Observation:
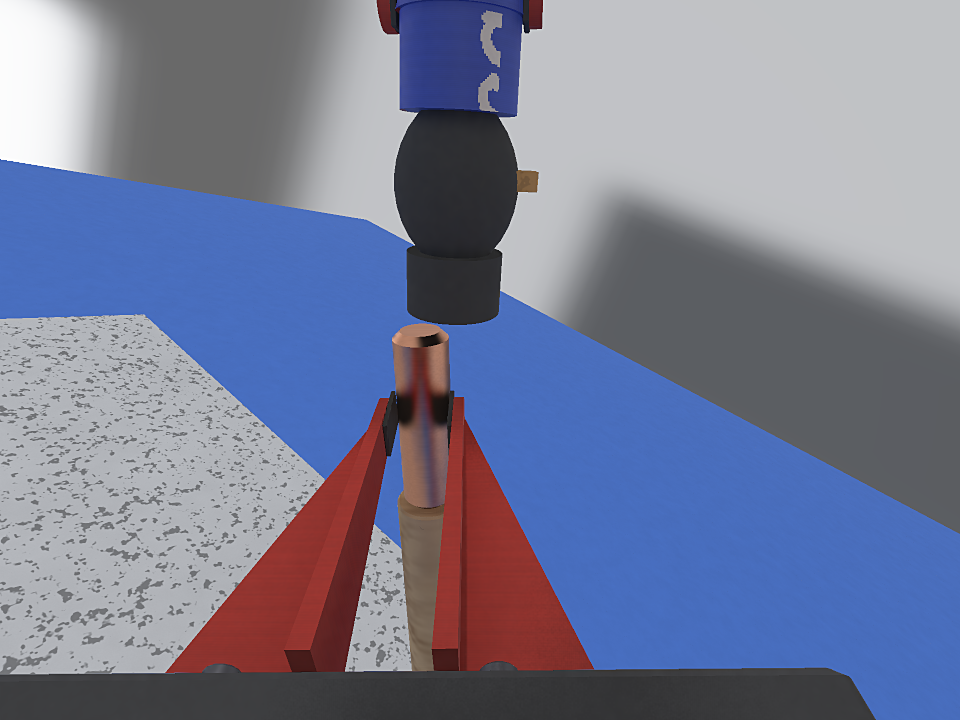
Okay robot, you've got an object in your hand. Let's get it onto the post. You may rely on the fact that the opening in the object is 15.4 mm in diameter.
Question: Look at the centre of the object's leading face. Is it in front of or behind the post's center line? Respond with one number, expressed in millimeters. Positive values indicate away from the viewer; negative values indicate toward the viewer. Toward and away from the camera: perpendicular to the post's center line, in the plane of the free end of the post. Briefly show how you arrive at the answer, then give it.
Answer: Leading end at [453, 310], post at [420, 329]
Gap along the axis ≈ 5.9 mm
Pushed straight on, it lands at [453, 333]
Its miss has a component of 5.3 px toward the viewer
Scale that way ≈ 1.31 px/mm
Offset = 5.3 / 1.31 = 4.0 mm
So: -4.0
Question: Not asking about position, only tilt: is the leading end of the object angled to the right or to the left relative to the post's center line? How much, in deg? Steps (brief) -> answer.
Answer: Leading end at [453, 310]
50 mm back along its center line: [459, 72]
If it were straight, that would be at [445, 72]
The difference has a component of 13.9 px to the right
At about 4.95 px/mm, that's 13.9 / 4.95 = 2.8 mm
Its back end leans asin(2.8 / 50) = 3° that way, so its leading end points to the left
So: left, 3°
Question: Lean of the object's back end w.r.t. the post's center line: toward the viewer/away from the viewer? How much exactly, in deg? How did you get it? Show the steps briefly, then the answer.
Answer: If it were straight, the object would be seen about 73° from end-on
It's seen about 73° from end-on
Its back end leans 73 - 73 = 0°
So: 0°
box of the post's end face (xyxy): [399, 323, 440, 336]
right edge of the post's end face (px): [440, 329]
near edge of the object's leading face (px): [455, 325]
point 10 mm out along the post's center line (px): [417, 290]
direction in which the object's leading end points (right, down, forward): [-0.05, 0.92, 0.38]
